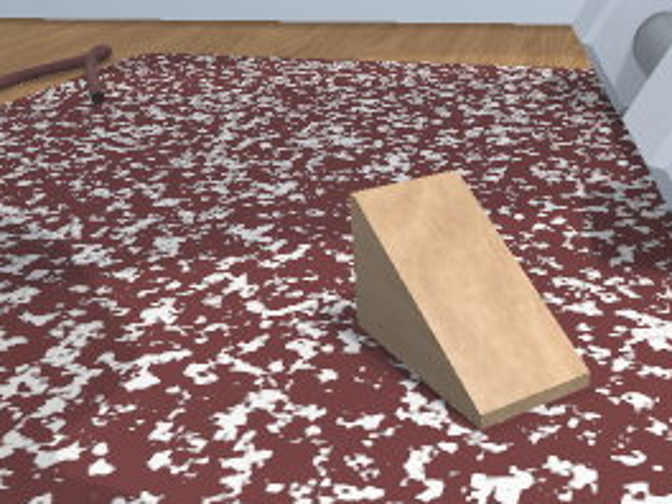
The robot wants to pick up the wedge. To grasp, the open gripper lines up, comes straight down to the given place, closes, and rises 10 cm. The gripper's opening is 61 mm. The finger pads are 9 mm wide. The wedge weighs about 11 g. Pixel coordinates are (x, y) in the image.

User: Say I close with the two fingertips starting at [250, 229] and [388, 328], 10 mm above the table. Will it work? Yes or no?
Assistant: No
